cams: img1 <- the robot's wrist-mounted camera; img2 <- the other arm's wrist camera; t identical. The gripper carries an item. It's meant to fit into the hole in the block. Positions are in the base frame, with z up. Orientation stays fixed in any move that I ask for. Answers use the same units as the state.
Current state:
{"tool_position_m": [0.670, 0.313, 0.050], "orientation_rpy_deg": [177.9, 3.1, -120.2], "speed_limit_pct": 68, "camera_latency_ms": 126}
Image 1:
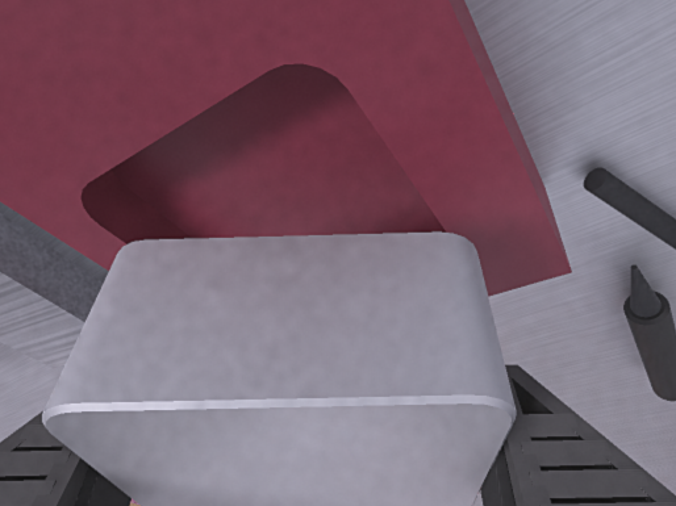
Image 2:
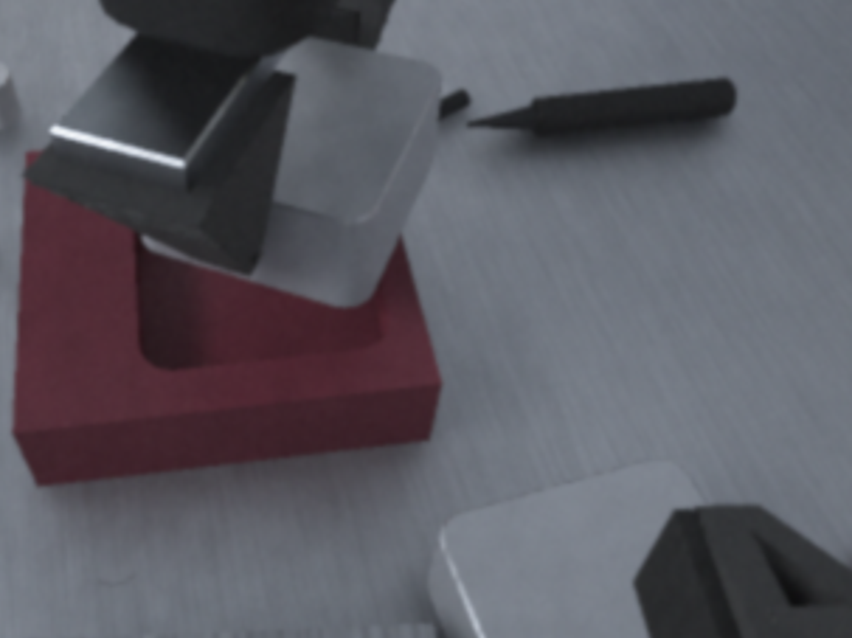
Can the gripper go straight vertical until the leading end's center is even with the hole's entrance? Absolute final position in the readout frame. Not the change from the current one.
[0.670, 0.313, 0.034]
